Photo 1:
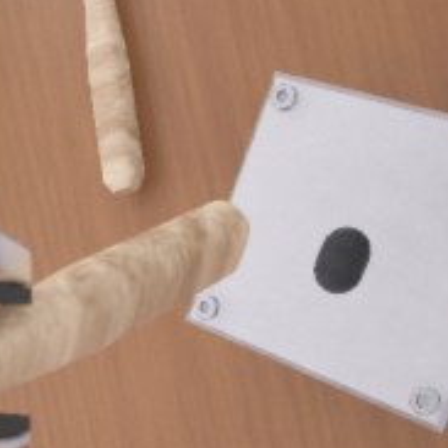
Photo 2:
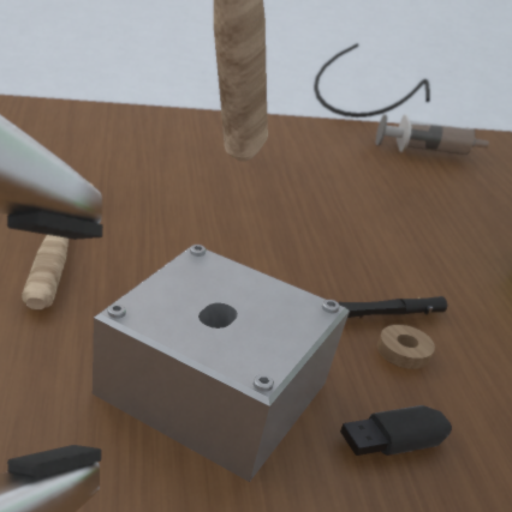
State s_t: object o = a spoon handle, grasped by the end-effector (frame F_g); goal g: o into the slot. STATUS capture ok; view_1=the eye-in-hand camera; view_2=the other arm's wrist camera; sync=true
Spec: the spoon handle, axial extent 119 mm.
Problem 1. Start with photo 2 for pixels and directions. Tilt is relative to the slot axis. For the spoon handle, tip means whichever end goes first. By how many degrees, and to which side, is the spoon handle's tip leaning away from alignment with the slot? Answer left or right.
10 degrees, right

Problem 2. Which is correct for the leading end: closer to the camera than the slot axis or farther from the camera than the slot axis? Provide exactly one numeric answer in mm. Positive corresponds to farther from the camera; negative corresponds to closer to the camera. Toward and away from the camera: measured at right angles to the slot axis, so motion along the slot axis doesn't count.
-0.1

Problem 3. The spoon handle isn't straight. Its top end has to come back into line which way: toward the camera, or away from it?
away

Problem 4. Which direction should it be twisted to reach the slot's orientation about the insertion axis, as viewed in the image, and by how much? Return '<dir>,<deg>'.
counterclockwise,10
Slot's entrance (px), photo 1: [341, 260]
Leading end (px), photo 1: [232, 233]
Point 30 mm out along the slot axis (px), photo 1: [294, 248]
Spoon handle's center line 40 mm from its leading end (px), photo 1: [74, 313]
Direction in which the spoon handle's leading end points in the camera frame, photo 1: [0.64, -0.39, 0.66]
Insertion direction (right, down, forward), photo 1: [0.55, -0.04, 0.83]
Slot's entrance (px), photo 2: [218, 315]
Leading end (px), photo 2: [246, 151]
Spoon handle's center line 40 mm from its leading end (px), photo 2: [239, 20]
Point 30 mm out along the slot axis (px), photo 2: [231, 239]
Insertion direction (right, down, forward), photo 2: [-0.08, 0.76, 0.65]
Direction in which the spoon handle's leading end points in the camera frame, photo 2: [0.16, 0.51, 0.85]
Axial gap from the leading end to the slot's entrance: 58.7 mm
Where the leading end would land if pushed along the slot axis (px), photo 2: [218, 315]
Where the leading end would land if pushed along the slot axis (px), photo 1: [342, 260]
